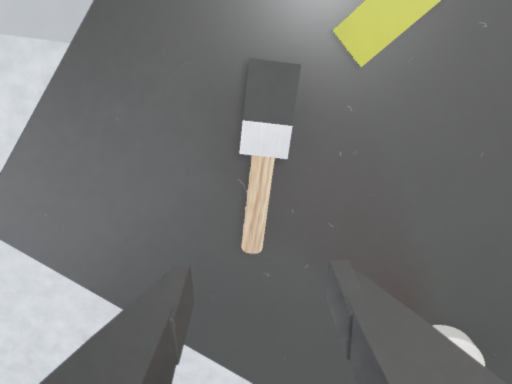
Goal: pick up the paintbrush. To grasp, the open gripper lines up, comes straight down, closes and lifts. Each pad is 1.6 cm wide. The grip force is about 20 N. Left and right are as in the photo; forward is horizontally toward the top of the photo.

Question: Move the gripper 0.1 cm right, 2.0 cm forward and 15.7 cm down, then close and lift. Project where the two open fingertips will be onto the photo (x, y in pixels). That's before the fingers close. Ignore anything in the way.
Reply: (223, 151) and (292, 149)

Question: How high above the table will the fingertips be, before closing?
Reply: 0.7 cm

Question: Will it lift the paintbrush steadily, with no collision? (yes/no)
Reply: yes

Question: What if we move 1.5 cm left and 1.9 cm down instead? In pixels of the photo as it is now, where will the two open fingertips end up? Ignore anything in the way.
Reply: (166, 261) and (286, 257)

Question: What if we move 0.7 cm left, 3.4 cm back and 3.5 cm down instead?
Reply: (194, 301) and (297, 298)
